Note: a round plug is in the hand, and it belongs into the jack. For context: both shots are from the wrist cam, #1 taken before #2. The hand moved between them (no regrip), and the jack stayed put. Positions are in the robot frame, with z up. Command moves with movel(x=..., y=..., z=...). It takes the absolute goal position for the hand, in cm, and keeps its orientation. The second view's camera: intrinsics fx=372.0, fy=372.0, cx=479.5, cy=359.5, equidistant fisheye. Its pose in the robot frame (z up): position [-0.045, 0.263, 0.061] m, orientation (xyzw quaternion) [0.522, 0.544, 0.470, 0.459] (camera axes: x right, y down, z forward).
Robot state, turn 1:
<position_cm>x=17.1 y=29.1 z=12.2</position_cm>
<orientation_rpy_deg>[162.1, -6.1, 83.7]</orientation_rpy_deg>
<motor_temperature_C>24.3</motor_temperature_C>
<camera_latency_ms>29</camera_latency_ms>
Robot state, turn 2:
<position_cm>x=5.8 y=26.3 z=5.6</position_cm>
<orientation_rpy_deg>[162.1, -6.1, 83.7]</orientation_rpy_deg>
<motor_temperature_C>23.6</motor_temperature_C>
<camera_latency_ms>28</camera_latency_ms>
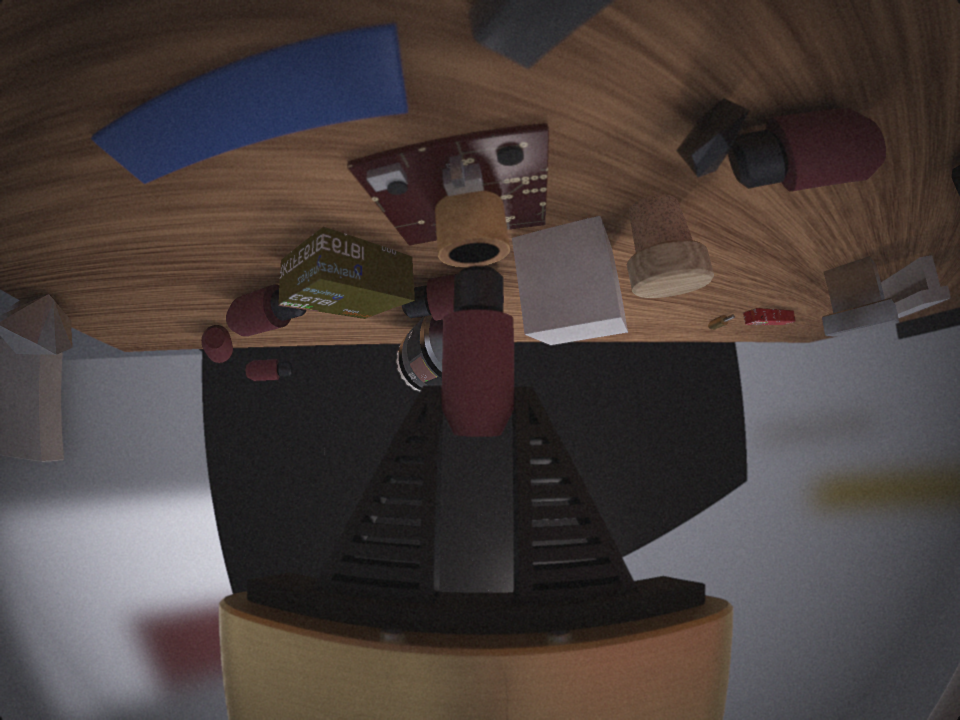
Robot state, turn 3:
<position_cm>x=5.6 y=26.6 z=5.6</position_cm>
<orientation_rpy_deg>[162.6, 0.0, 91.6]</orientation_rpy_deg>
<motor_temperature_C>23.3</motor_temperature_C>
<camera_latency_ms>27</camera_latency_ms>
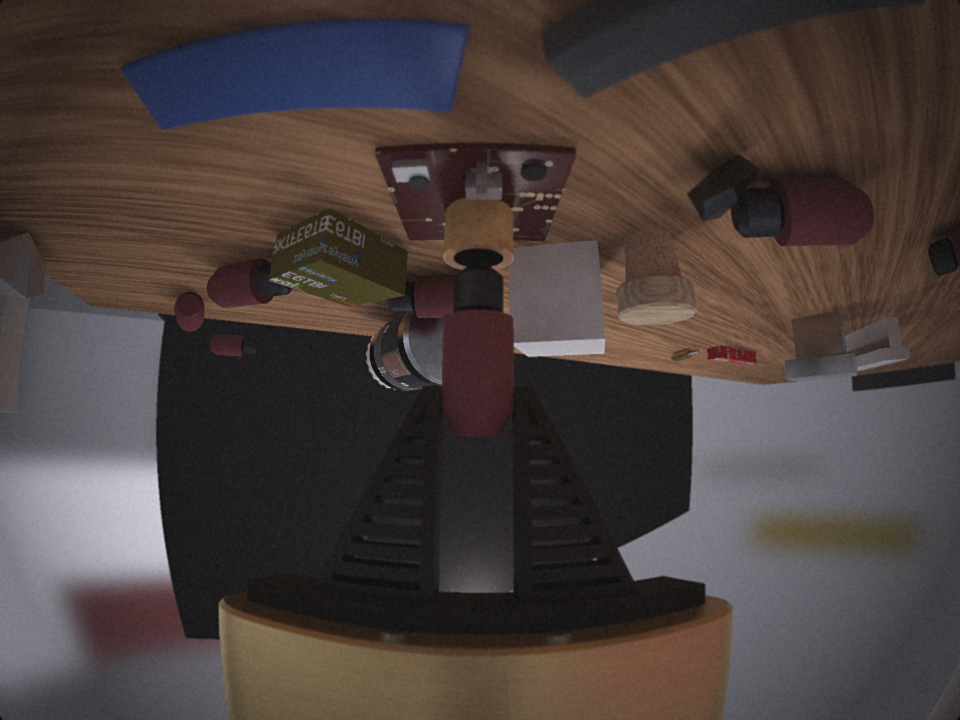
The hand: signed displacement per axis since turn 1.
x=-11.5 y=-2.5 z=-6.6

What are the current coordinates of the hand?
x=5.6 y=26.6 z=5.6

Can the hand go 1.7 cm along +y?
movel(x=5.6, y=28.3, z=5.6)
